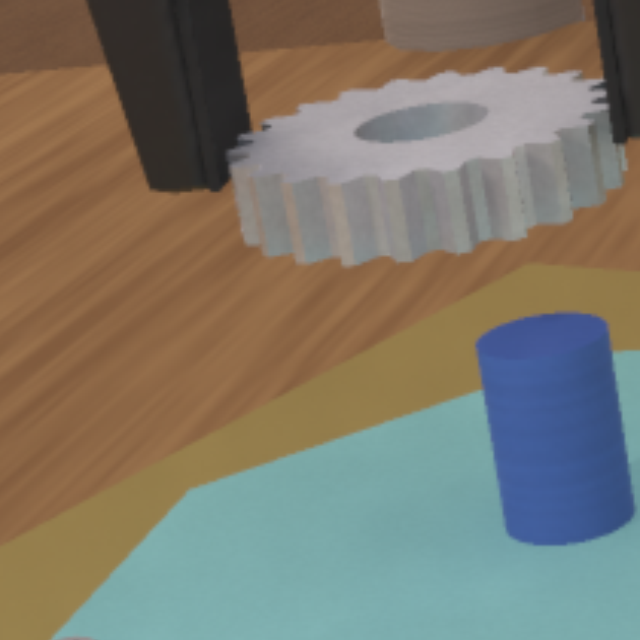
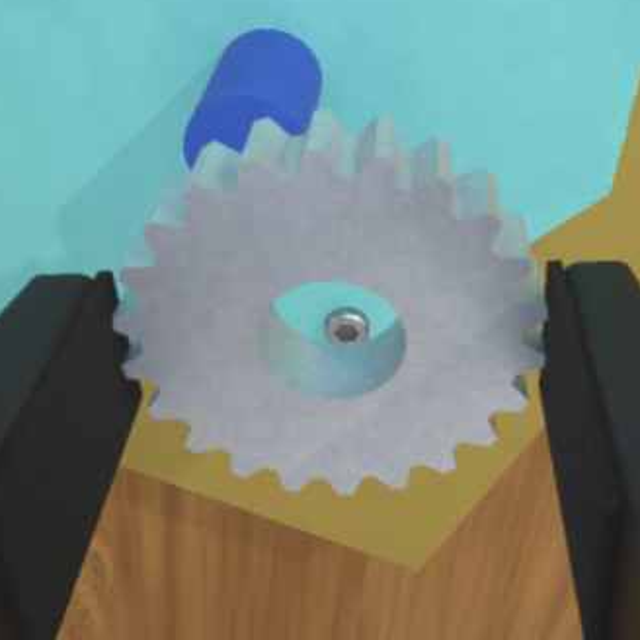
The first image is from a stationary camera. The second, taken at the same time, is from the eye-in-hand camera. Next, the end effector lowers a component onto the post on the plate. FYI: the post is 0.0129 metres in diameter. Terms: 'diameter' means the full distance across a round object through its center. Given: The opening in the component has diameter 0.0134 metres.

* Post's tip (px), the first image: (541, 335)
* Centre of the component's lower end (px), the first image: (434, 198)
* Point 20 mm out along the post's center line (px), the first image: (510, 136)
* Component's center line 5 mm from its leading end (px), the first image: (426, 150)
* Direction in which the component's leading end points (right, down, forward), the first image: [0.15, 0.95, 0.27]
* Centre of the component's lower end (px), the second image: (337, 290)
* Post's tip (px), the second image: (245, 151)
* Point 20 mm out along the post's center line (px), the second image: (207, 262)
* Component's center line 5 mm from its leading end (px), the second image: (334, 322)
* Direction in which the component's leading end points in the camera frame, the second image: [0.00, -0.47, 0.88]
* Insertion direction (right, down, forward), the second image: [0.00, -0.50, 0.87]
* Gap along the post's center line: 12.3 mm
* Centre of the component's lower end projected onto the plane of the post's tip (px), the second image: (345, 221)
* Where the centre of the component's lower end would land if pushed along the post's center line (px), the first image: (453, 315)

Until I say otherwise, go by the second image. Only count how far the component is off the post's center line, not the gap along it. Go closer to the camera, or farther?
Closer.

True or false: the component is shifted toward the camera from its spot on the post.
False

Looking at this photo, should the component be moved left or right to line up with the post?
It should be moved left.

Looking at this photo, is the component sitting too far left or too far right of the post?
It's sitting too far right.
